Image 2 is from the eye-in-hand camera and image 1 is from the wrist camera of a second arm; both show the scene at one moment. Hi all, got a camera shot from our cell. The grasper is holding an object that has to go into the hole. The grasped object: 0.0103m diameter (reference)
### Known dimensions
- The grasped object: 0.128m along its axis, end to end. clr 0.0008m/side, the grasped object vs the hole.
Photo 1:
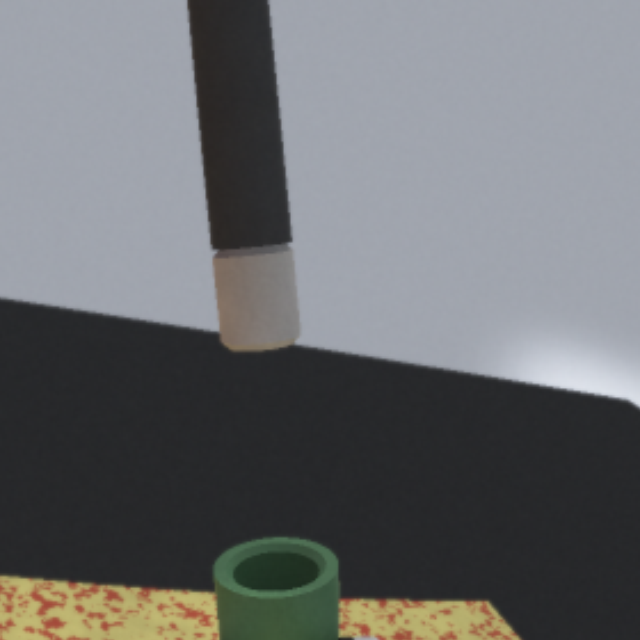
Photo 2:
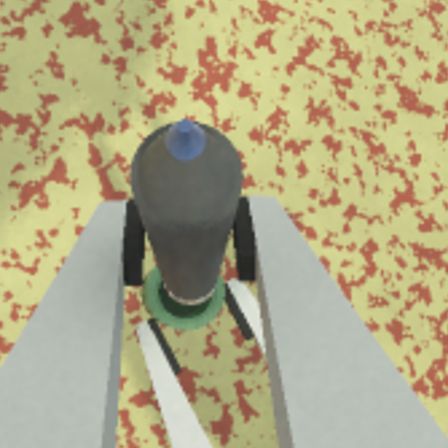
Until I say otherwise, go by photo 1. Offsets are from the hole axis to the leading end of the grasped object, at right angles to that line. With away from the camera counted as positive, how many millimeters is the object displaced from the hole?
2.9 mm

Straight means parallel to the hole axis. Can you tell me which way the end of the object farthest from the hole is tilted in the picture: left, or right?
Left

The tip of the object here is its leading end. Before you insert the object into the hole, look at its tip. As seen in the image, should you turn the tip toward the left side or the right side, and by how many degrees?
The left side, 3 degrees

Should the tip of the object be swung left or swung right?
It should be swung left.

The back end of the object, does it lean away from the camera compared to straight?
Yes
